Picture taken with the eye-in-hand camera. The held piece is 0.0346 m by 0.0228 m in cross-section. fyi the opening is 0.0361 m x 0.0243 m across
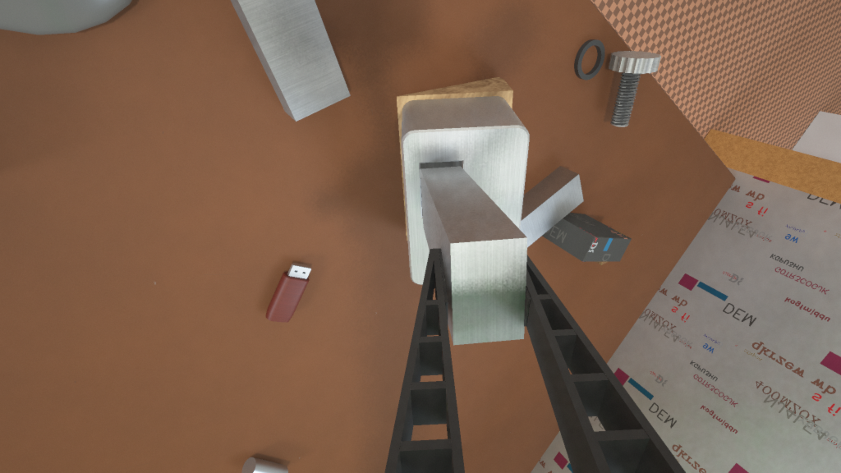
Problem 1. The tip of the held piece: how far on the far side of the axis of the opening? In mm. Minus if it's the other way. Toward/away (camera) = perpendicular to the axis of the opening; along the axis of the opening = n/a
-1
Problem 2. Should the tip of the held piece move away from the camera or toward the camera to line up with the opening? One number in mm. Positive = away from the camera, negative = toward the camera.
+1
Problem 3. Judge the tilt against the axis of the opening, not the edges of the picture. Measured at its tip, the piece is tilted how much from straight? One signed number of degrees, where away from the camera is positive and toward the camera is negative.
+13°
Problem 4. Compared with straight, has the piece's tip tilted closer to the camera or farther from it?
Farther from the camera.
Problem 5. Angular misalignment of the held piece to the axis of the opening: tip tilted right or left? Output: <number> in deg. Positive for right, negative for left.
-5
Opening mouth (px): [441, 190]
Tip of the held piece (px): [441, 197]
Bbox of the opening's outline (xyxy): [420, 161, 462, 217]
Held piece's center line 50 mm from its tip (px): [454, 223]
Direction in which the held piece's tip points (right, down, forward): [-0.07, -0.33, 0.94]
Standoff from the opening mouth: 10 mm
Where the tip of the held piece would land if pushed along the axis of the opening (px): [440, 189]
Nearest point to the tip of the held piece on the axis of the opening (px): [442, 198]
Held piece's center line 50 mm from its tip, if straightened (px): [448, 246]
